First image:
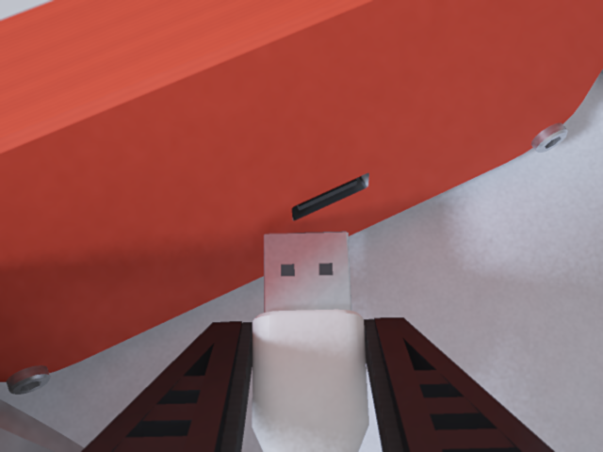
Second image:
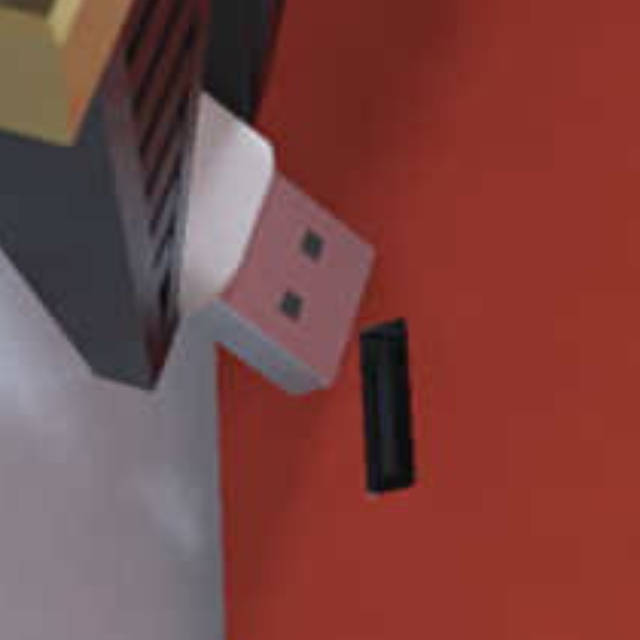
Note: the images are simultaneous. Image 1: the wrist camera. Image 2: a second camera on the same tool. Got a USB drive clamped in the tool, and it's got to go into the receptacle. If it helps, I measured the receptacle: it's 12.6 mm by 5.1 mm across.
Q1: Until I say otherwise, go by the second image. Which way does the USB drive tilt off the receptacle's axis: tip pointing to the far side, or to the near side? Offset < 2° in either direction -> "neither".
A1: near side

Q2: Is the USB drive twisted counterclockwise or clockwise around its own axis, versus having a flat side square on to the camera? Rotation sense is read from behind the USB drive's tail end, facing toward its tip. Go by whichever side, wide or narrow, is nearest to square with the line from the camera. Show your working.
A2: Across its tip, its midline runs from (313, 393) to (358, 257)
Square to the camera, that would run from (286, 389) to (385, 258)
So it's rolled about 35° counterclockwise
So: counterclockwise

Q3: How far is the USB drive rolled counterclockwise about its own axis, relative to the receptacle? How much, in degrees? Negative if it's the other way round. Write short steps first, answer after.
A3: Across its tip, its midline runs from (313, 393) to (358, 257)
Matched to the receptacle, that would run from (313, 392) to (357, 257)
So it's rolled about 1° clockwise
So: -1

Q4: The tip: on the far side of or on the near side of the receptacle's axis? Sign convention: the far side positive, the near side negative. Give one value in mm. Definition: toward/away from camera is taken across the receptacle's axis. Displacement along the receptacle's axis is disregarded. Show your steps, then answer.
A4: The second image: tip at (336, 324), receptacle at (386, 406)
The first image: tip at (305, 237), receptacle at (330, 197)
Let g be the gap along the axis, d the offset away from the second image's camera, and s the offset downward in the second image
s ≈ -5.3 mm
In the second image it looks 4.6 mm out along the axis: 0.72 g + 0.69 d + 0.02 s = 4.6
In the first image it looks 3.3 mm out along the axis: 0.92 g + 0.33 d + 0.2 s = 3.3
Solving: g = 3.7 mm, d = 3.0 mm
So: 3.0
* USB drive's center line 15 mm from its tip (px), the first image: (308, 339)
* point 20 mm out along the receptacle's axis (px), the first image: (397, 315)
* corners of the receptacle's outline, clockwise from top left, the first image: (291, 207), (369, 171), (367, 187), (292, 221)
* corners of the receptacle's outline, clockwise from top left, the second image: (358, 330), (406, 315), (416, 486), (366, 497)
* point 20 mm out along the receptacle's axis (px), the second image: (174, 371)
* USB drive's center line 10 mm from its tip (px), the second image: (238, 249)
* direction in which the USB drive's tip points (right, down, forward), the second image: [0.72, 0.54, 0.44]
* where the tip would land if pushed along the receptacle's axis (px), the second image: (372, 331)
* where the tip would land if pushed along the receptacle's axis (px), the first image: (294, 216)
